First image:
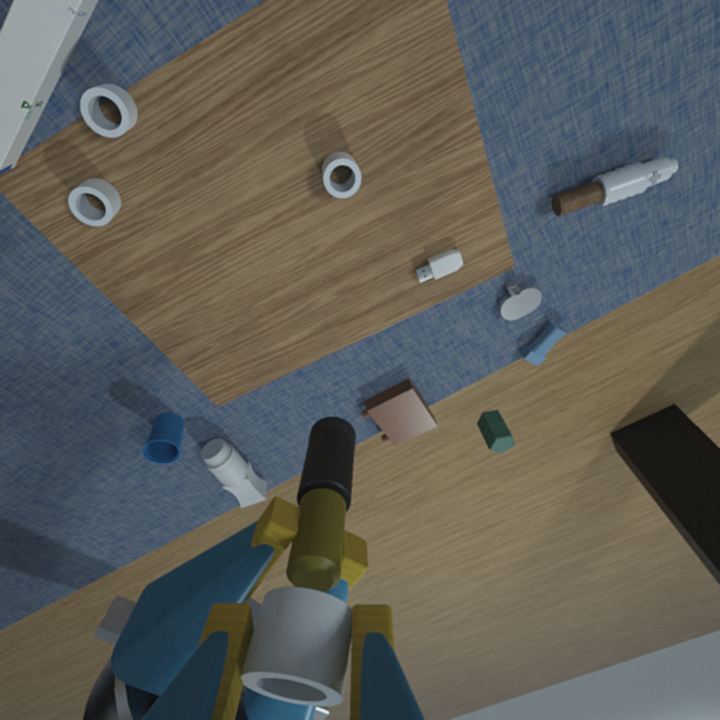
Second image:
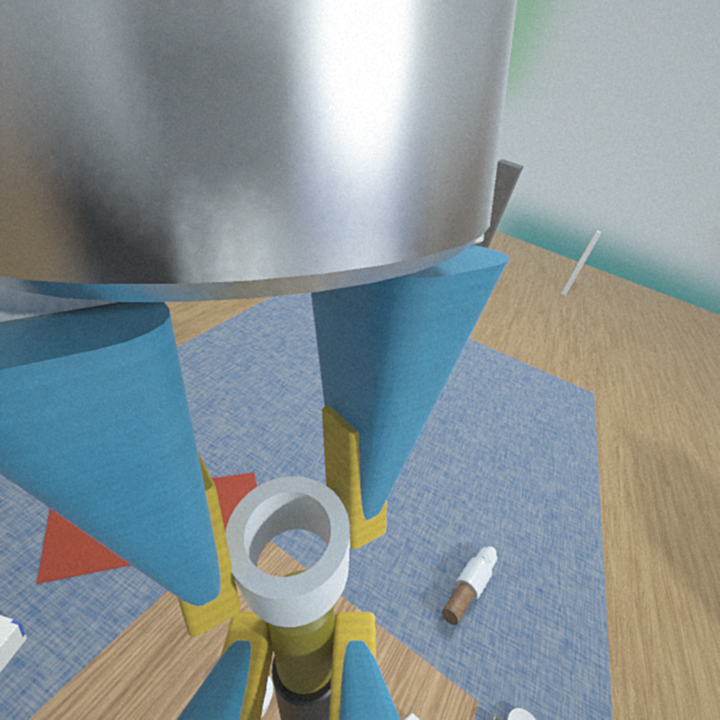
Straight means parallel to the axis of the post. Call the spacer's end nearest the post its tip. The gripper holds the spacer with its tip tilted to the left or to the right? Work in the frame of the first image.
The tip is tilted to the right.
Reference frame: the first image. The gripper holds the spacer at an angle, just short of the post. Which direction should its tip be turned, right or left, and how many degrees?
Left, 4.4 degrees
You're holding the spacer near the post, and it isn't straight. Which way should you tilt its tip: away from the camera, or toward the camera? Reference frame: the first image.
away
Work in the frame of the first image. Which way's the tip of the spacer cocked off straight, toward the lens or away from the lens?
Toward
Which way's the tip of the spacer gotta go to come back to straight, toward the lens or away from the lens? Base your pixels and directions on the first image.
Away
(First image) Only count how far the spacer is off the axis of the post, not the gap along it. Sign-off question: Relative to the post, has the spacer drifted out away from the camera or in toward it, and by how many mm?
In toward the camera, 1.7 mm
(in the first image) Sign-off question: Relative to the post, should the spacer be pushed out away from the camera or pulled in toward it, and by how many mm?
Out away from the camera, 1.7 mm
